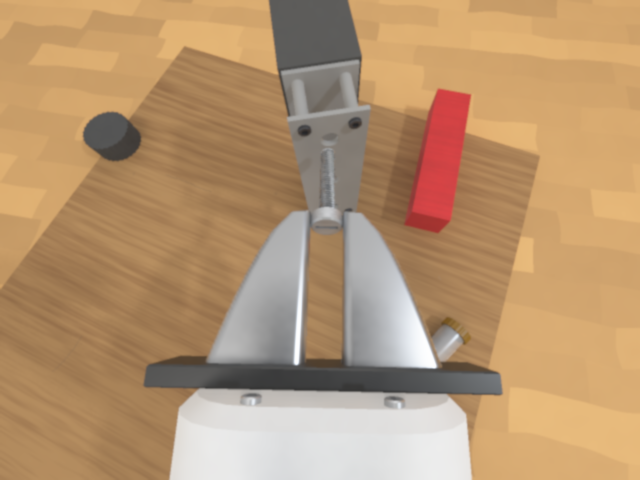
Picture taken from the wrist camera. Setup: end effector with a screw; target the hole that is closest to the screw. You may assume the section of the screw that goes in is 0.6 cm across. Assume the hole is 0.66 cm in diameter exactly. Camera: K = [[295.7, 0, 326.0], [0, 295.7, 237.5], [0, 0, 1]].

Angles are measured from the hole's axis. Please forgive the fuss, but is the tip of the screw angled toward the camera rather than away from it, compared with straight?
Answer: No
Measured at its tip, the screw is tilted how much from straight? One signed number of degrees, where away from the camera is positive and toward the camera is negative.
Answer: +13°
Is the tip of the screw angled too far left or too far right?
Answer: Too far right
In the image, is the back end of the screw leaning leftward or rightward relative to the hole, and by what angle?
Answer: Leftward, 8°
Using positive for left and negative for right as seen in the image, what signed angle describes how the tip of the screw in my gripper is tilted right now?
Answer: -8°
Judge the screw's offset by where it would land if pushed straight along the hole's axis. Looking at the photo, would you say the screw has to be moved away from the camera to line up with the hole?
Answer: No
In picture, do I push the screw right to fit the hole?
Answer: Yes
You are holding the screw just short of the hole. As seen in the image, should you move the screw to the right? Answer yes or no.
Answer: Yes
